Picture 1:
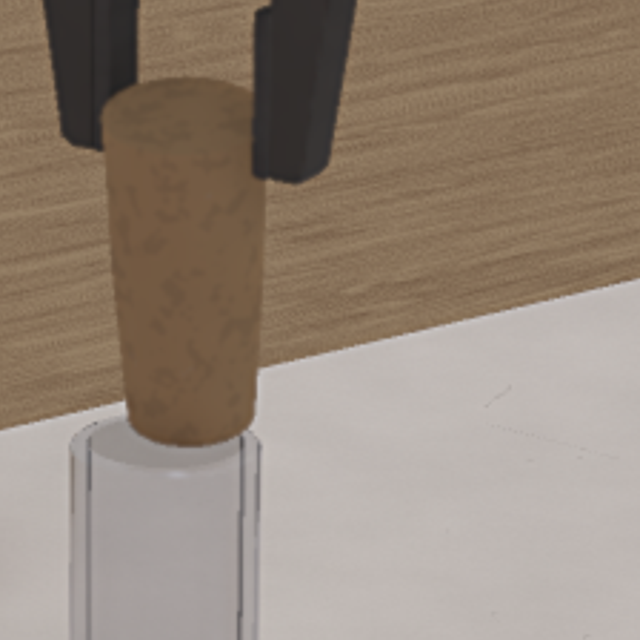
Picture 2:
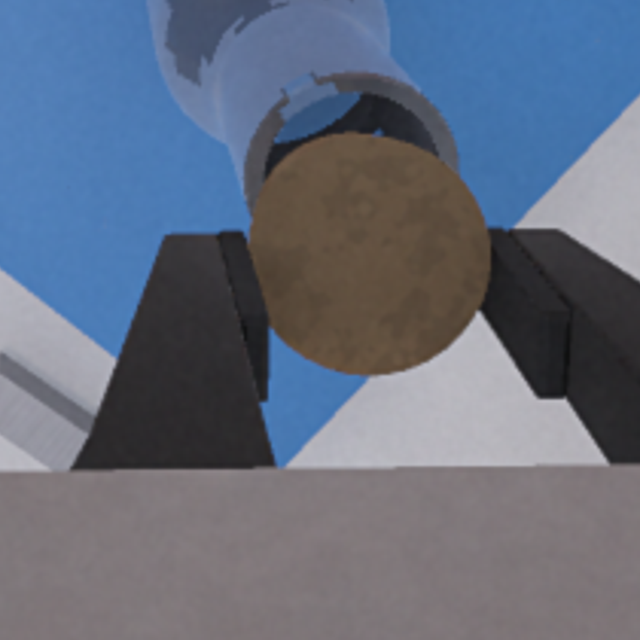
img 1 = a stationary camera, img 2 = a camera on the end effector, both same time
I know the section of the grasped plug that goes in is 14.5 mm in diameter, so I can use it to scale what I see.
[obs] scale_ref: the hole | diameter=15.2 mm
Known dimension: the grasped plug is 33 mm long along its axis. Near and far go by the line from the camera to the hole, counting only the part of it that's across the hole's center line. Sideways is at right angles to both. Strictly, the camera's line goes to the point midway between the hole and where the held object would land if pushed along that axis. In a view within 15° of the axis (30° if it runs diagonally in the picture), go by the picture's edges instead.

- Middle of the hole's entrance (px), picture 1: (166,441)
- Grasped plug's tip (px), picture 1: (191,412)
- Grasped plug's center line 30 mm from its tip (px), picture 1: (184,139)
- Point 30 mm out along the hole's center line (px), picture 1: (168,141)
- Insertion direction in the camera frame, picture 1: [-0.02, 0.96, 0.27]
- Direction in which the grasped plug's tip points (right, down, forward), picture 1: [0.00, 0.87, 0.49]
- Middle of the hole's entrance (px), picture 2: (351,178)
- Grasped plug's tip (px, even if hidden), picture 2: (337,210)
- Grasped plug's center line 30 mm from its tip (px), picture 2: (364,252)
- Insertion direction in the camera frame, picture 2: [0.02, -0.26, 0.97]
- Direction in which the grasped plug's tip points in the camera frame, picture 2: [0.11, -0.05, 0.99]
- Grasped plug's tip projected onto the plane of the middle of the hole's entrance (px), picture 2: (332,201)
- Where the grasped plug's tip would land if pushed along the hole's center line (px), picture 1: (191,438)
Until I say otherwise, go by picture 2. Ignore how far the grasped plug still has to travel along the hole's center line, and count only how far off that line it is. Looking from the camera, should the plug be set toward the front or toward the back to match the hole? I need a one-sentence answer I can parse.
It should be set toward the front.
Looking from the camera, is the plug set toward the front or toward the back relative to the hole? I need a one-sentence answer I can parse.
It is set toward the back.
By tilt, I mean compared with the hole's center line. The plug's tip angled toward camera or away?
away
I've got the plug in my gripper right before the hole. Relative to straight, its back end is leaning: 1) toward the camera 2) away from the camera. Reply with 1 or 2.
1
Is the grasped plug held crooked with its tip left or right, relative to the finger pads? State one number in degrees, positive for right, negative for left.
5
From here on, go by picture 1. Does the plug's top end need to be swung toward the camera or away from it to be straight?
The top end needs to be swung away from the camera.
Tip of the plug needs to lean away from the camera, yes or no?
No
